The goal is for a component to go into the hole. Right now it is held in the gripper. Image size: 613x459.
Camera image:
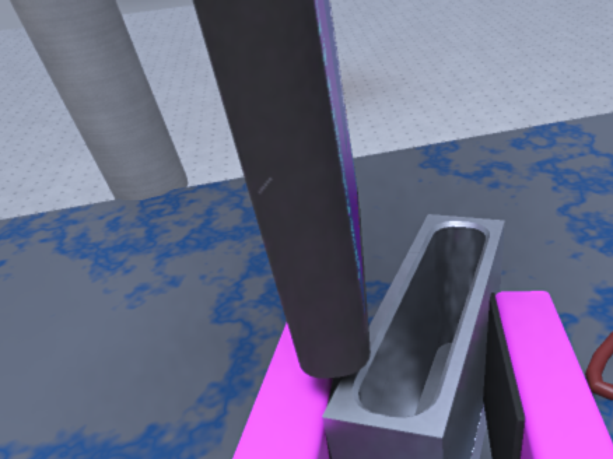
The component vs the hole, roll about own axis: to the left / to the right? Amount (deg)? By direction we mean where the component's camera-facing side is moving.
right, 21°

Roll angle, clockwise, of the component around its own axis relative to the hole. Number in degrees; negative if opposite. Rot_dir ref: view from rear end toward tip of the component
-21

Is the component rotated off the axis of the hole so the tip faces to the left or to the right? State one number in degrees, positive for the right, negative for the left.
1

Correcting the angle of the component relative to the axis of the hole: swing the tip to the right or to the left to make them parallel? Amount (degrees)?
left, 1°

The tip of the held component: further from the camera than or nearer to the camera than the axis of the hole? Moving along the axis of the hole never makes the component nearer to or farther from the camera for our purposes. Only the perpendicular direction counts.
further

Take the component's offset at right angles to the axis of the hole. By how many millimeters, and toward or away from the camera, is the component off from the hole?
5.1 mm away from the camera.

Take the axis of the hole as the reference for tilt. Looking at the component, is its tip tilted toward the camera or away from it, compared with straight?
away
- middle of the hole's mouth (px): (433, 297)
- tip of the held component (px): (335, 269)
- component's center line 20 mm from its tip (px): (309, 137)
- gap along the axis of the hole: 3.3 mm
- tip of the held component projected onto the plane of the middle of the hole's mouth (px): (338, 287)
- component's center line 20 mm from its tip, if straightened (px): (311, 135)
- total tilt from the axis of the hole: 2°
